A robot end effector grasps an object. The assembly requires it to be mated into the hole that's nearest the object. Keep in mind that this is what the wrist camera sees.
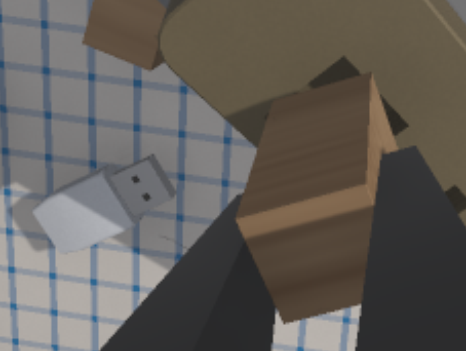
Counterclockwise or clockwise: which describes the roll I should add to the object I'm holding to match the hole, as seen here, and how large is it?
Counterclockwise, 21°.
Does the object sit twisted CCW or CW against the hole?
It sits twisted 21° CW.
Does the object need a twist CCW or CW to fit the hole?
It needs a 21° twist CCW.
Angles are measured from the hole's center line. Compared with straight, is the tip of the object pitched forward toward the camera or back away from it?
The tip is pitched back away from the camera.
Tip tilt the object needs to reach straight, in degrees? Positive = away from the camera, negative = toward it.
-6°
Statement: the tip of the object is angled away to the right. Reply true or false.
true
